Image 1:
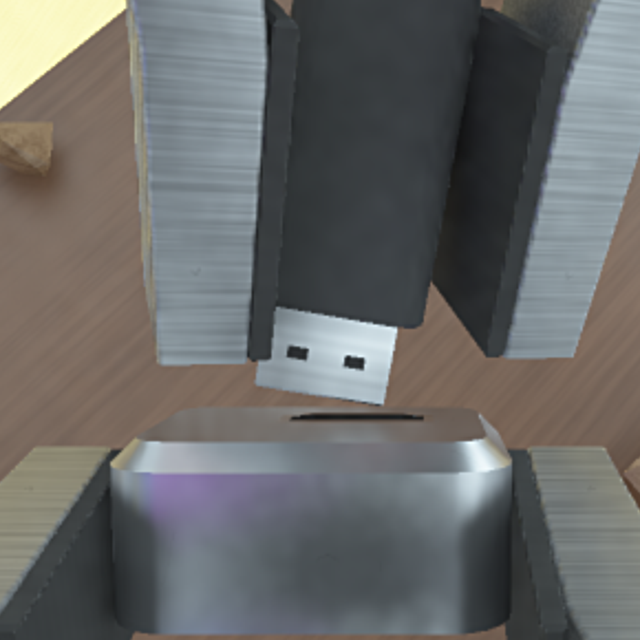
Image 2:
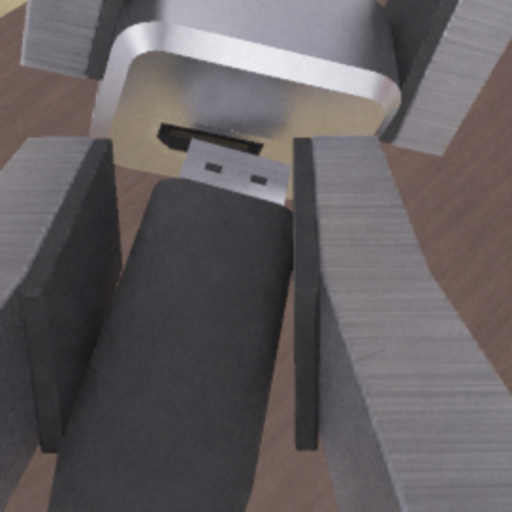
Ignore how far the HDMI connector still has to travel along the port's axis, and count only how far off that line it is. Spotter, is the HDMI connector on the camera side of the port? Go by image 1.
Yes

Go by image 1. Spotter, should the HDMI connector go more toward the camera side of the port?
No

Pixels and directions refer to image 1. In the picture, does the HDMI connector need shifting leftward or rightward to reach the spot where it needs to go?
It needs shifting rightward.

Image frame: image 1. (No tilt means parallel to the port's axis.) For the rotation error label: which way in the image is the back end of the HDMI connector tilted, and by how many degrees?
Right, 10.5°

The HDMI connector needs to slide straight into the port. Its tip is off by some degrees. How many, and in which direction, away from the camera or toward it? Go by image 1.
1.9 degrees, away from the camera.
